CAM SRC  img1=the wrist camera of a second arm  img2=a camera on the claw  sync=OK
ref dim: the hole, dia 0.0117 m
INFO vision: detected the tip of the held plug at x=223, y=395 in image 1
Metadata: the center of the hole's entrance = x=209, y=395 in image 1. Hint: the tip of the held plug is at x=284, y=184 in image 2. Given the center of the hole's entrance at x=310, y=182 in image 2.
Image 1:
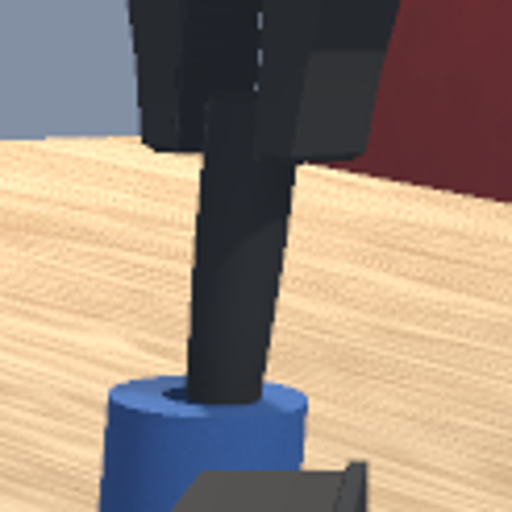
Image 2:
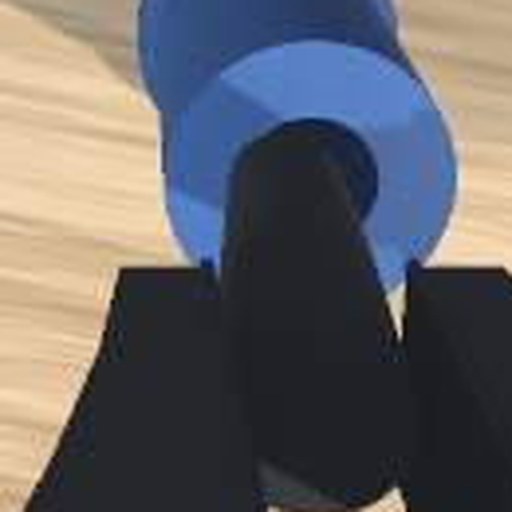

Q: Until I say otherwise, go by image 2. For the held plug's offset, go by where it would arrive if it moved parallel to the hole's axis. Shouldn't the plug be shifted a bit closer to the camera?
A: No
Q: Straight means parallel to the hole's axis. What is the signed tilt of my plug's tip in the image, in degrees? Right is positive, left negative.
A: 2°
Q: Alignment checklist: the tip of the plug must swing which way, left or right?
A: left
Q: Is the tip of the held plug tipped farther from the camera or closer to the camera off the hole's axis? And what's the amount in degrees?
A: Farther, 2 degrees
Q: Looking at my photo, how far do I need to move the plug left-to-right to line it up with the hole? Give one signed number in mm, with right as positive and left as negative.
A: +2 mm
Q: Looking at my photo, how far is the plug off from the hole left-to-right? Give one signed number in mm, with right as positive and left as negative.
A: -2 mm
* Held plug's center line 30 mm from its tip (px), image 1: x=249, y=165
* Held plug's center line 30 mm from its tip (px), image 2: x=308, y=354
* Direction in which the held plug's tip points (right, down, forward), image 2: [0.03, -0.19, 0.98]
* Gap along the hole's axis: 0 mm
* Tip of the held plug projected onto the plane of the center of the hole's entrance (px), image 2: x=284, y=182
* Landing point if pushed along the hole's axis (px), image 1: x=222, y=398
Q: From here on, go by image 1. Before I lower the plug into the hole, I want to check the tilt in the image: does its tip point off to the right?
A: No
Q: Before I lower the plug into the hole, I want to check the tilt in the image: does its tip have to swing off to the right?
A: Yes
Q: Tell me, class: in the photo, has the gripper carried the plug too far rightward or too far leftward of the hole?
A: It has carried it too far rightward.
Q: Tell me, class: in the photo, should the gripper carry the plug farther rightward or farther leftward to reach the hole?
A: It should carry it farther leftward.
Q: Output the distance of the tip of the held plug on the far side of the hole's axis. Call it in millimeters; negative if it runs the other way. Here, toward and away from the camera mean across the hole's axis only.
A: -1
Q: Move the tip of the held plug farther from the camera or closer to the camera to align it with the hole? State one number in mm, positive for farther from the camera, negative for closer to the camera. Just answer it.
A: 1
